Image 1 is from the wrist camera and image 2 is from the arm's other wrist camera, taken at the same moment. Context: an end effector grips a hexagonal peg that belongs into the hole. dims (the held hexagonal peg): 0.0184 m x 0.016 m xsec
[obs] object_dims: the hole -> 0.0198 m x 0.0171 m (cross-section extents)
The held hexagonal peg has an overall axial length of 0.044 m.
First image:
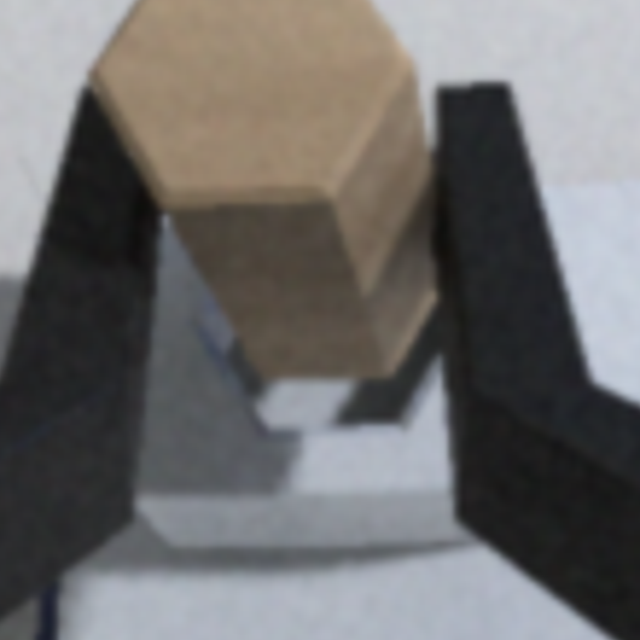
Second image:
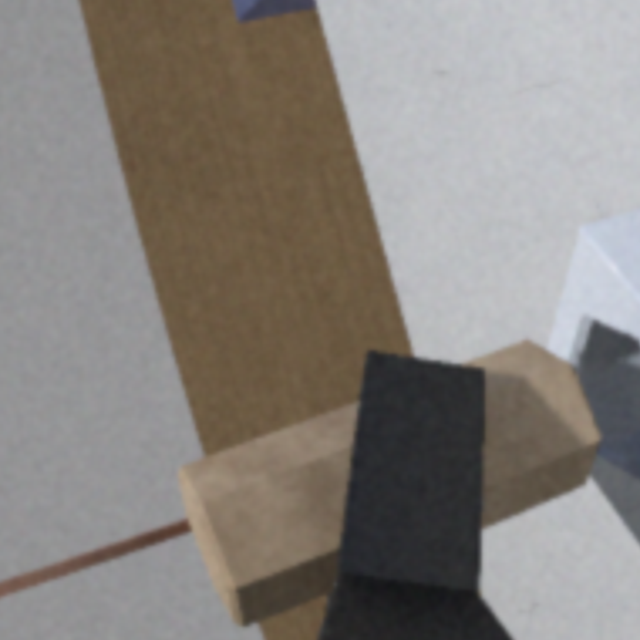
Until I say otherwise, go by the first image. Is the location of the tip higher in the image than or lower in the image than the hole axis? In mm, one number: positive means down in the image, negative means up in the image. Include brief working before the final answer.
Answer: Tip at [327, 283], hole at [331, 321]
Gap along the axis ≈ 7.0 mm
Pushed straight in, it lands at [331, 305]
Its miss has a component of 15.4 px up in the image
Scale that way ≈ 11.92 px/mm
Offset = 15.4 / 11.92 = 1.3 mm
=> -1.3
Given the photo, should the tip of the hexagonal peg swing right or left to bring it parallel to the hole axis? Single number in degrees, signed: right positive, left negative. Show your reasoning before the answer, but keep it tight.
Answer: Tip at [327, 283]
30 mm back along its center line: [278, 151]
If it were straight, that would be at [309, 157]
The difference has a component of 31.1 px left
At about 16.33 px/mm, that's 31.1 / 16.33 = 1.9 mm
Its tail end leans asin(1.9 / 30) = 4° that way, so its tip points right
=> -4
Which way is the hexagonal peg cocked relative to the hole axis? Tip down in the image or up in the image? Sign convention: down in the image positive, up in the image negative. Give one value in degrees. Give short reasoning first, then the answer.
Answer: Tip at [327, 283]
30 mm back along its center line: [278, 151]
If it were straight, that would be at [309, 157]
The difference has a component of 6.7 px up in the image
At about 15.0 px/mm, that's 6.7 / 15.0 = 0.4 mm
Its tail end leans asin(0.4 / 30) = 1° that way, so its tip points down in the image
=> 1
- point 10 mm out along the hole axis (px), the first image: [326, 288]
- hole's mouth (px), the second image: [615, 399]
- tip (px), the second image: [562, 409]
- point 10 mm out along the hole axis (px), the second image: [546, 426]
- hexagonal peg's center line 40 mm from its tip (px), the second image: [241, 535]
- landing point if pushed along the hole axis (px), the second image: [609, 391]
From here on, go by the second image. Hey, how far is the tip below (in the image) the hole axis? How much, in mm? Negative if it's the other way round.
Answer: -1.1
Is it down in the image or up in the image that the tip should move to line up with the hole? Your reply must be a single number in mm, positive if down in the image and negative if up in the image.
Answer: 1.1
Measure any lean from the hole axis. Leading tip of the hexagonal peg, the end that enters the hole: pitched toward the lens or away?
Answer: Toward the lens
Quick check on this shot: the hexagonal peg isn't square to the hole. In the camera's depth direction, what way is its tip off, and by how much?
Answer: Toward the camera, 4°
